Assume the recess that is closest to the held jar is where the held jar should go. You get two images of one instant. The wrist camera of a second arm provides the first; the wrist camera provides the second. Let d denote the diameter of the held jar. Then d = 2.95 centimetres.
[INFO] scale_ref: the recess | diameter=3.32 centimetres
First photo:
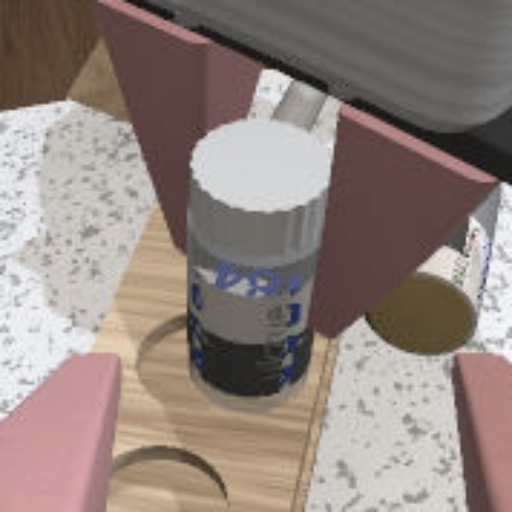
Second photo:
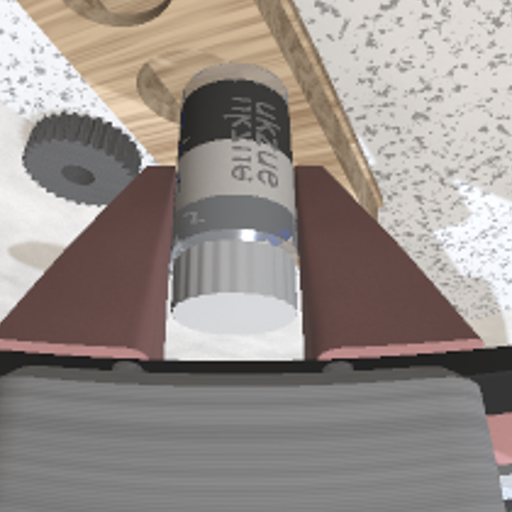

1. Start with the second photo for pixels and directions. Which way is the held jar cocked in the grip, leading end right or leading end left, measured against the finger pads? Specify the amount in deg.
0°

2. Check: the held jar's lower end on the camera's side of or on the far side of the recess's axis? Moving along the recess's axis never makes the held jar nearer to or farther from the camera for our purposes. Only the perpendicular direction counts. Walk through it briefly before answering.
The second photo: leading end at (235, 94), recess at (192, 91)
The first photo: leading end at (248, 367), recess at (201, 359)
Let g be the gap along the axis, d the offset away from the second photo's camera, and s the offset to the right in the second photo
s ≈ 12.1 mm
In the second photo it looks -1.5 mm out along the axis: 0.75 g + 0.66 d - 0.03 s = -1.5
In the first photo it looks -3.1 mm out along the axis: 0.67 g - 0.46 d - 0.58 s = -3.1
Solving: g = 2.6 mm, d = -4.7 mm
So: camera's side

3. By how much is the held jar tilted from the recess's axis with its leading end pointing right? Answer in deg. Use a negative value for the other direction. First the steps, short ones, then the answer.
Leading end at (235, 94)
50 mm back along its center line: (234, 256)
If it were straight, that would be at (213, 254)
The difference has a component of 20.9 px right
At about 4.32 px/mm, that's 20.9 / 4.32 = 4.8 mm
Its tail end leans asin(4.8 / 50) = 6° that way, so its leading end points left
So: -6
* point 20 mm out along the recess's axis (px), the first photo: (195, 302)
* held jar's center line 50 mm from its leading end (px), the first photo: (258, 217)
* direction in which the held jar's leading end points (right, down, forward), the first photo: [-0.08, 0.65, 0.76]
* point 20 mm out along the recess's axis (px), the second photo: (181, 146)
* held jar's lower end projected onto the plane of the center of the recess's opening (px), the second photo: (236, 87)
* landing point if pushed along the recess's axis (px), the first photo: (248, 374)
